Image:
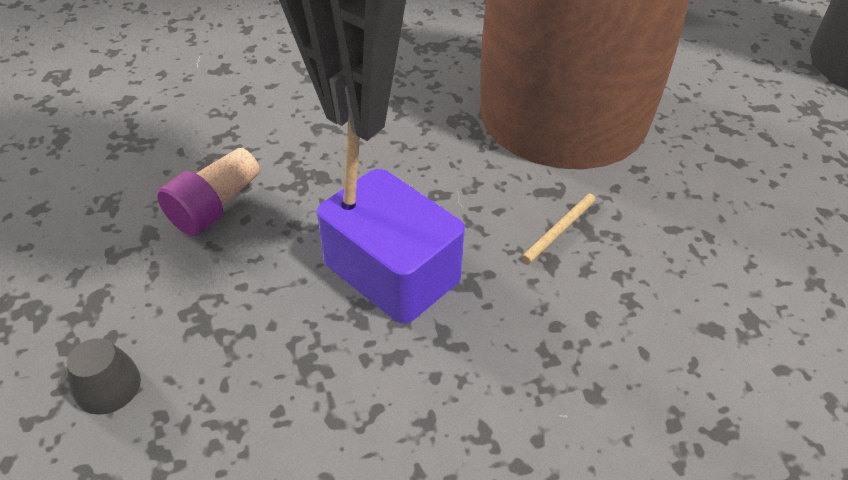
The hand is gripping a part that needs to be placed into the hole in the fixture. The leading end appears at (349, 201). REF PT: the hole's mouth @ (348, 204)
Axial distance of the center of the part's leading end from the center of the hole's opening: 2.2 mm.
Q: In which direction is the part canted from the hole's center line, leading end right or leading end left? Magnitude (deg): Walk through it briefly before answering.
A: Leading end at (349, 201)
20 mm back along its center line: (352, 155)
If it were straight, that would be at (345, 159)
The difference has a component of 7.2 px right
At about 2.94 px/mm, that's 7.2 / 2.94 = 2.4 mm
Its top leans asin(2.4 / 20) = 7° that way, so its leading end points left
Final answer: 7° left

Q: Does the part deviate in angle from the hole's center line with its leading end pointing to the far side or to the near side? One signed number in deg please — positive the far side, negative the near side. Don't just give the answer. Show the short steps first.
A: Leading end at (349, 201)
20 mm back along its center line: (352, 155)
If it were straight, that would be at (345, 159)
The difference has a component of 4.5 px to the far side
At about 1.92 px/mm, that's 4.5 / 1.92 = 2.3 mm
Its top leans asin(2.3 / 20) = 7° that way, so its leading end points to the near side
Final answer: -7

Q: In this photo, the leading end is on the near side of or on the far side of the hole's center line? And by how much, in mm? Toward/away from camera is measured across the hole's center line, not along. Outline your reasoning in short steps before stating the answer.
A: Leading end at (349, 201), hole at (348, 204)
Gap along the axis ≈ 2.2 mm
Pushed straight in, it lands at (349, 205)
Its miss has a component of 1.5 px to the near side
Scale that way ≈ 1.92 px/mm
Offset = 1.5 / 1.92 = 0.8 mm
Final answer: 0.8 mm to the near side

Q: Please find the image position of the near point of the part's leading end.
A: (349, 205)

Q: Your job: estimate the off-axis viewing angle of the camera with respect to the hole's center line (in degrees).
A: 46

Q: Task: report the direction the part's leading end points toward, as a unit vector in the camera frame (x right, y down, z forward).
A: [-0.12, 0.77, 0.63]

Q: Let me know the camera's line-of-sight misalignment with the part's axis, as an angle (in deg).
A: 53
